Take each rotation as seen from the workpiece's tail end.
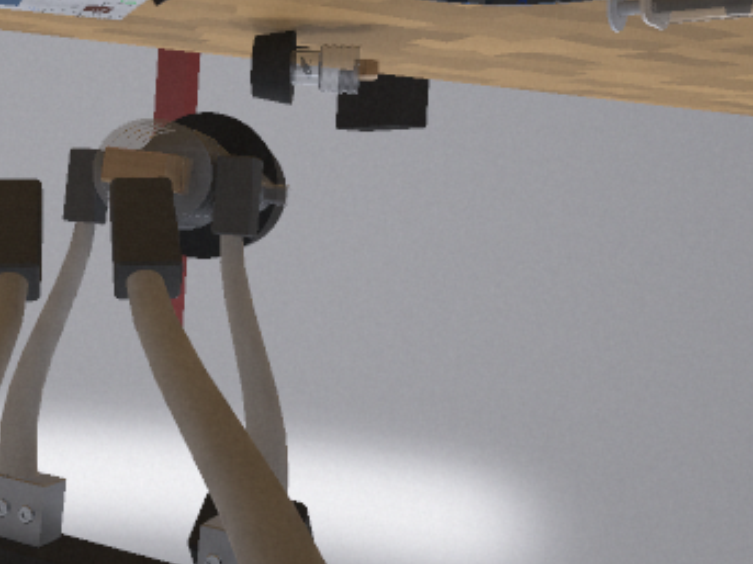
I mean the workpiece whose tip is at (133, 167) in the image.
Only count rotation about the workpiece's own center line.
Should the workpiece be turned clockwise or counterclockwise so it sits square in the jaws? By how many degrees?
Clockwise, 4 degrees
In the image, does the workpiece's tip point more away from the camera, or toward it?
Toward
